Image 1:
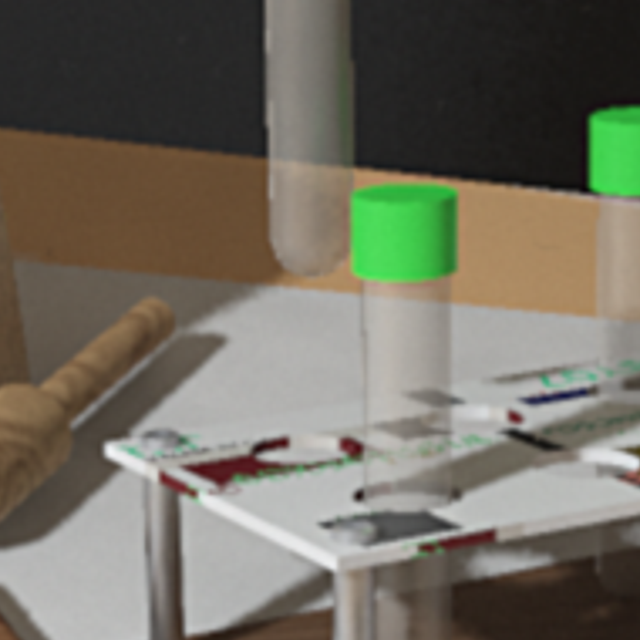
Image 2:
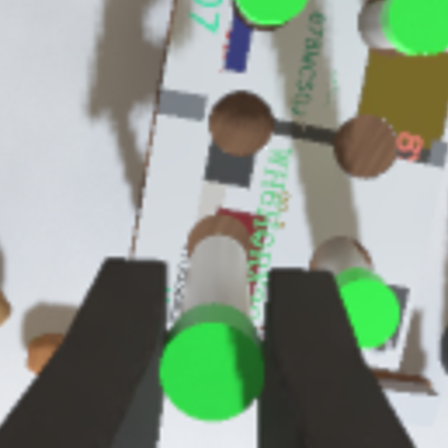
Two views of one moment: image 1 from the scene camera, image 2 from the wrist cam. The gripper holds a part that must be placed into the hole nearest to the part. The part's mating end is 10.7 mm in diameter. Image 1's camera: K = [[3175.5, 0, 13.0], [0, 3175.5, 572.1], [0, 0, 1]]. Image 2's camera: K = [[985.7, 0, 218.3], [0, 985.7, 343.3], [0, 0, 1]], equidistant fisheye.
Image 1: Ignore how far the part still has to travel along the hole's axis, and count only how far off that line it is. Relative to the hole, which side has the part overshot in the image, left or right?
Right
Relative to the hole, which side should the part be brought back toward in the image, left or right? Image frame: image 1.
Left
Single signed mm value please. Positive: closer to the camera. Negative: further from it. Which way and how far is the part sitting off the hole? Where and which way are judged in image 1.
-1.2
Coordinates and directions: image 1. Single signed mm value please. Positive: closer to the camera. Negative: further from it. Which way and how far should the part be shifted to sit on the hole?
1.2
